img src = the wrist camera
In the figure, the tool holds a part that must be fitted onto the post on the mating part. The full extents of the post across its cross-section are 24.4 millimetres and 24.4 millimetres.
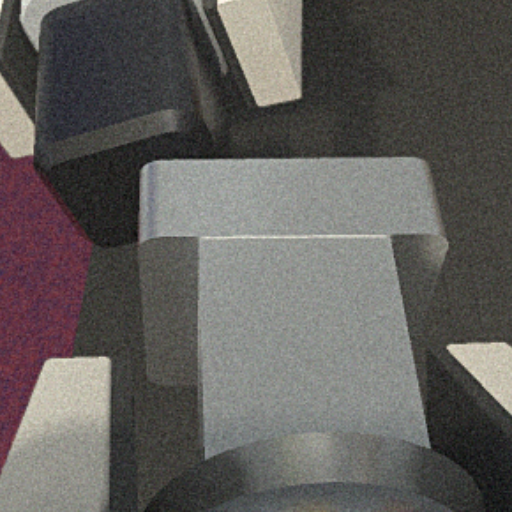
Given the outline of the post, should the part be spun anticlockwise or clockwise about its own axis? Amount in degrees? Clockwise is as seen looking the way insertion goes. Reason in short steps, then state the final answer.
Across its leading end, its midline runs from [144, 243] to [409, 240]
Matched to the post, that would run from [152, 266] to [409, 215]
So it's rolled about 18° clockwise
Final answer: 18° anticlockwise
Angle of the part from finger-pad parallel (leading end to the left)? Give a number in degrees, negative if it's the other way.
-3
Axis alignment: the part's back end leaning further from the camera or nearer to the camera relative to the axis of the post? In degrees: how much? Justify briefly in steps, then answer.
Leading end at [276, 241]
30 mm back along its center line: [299, 488]
If it were straight, that would be at [319, 484]
The difference has a component of 2.6 px further from the camera
At about 4.14 px/mm, that's 2.6 / 4.14 = 0.6 mm
Its back end leans asin(0.6 / 30) = 1° that way, so its leading end points nearer to the camera
Final answer: 1° further
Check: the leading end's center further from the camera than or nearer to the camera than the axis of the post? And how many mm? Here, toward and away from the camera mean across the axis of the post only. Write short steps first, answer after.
Leading end at [276, 241], post at [139, 193]
Gap along the axis ≈ 14.6 mm
Pushed straight on, it lands at [261, 152]
Its miss has a component of 27.1 px nearer to the camera
Scale that way ≈ 4.8 px/mm
Offset = 27.1 / 4.8 = 5.6 mm
Final answer: 5.6 mm nearer
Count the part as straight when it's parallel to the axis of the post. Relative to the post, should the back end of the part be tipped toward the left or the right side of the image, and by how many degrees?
Toward the right side, 4 degrees
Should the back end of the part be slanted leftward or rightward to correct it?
It should be slanted rightward.
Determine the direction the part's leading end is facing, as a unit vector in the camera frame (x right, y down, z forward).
[0.00, -0.72, 0.69]
